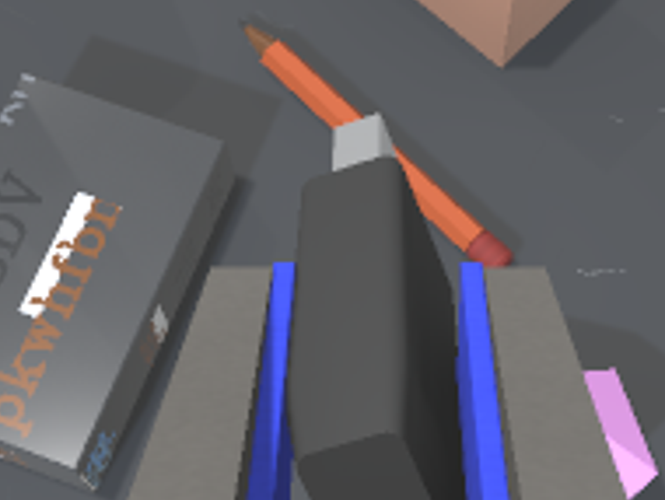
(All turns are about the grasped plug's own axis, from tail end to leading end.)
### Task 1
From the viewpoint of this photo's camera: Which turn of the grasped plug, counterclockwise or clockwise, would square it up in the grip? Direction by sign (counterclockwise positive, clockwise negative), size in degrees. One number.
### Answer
-20
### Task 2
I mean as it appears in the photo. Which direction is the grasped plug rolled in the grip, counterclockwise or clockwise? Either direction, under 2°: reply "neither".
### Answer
counterclockwise
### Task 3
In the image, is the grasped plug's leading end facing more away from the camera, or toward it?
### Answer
away
